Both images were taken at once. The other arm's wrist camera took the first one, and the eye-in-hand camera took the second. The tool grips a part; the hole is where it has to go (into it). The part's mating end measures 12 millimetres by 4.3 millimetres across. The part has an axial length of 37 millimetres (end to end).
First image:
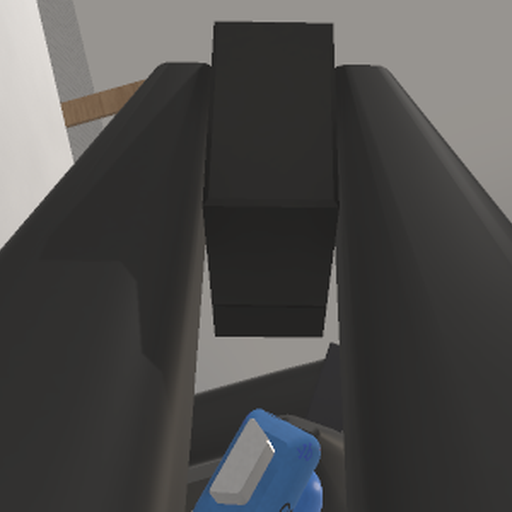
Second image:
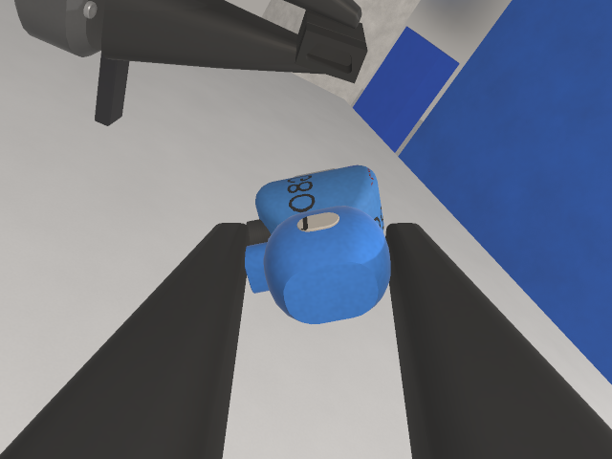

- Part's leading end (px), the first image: (241, 460)
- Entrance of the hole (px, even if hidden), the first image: (270, 251)
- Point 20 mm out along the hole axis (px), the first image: (268, 333)
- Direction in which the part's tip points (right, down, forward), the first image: [-0.15, -0.59, -0.79]
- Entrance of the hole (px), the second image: (331, 57)
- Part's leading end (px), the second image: (316, 181)
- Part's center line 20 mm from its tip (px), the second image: (323, 232)
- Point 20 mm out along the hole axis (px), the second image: (332, 87)
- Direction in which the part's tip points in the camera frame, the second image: [-0.04, -0.48, 0.88]
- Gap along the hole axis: 58.3 mm
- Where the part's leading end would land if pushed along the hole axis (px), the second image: (316, 66)
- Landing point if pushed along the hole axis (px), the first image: (231, 278)
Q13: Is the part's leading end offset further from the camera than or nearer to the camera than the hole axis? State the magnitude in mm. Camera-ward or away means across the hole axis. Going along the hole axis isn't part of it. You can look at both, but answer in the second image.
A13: 2.3 mm further
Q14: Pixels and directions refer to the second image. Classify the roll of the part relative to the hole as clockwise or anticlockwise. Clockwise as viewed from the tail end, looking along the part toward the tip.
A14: Anticlockwise
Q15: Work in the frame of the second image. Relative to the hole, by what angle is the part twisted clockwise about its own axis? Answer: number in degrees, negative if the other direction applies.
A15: -29
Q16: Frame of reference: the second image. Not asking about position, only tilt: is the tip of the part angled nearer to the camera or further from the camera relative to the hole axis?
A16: Further
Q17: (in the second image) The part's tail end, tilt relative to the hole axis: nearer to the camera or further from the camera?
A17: Nearer
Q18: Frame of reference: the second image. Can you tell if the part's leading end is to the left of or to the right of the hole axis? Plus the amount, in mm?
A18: 4.0 mm left
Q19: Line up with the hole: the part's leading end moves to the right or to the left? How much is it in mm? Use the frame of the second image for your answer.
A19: 4.0 mm right
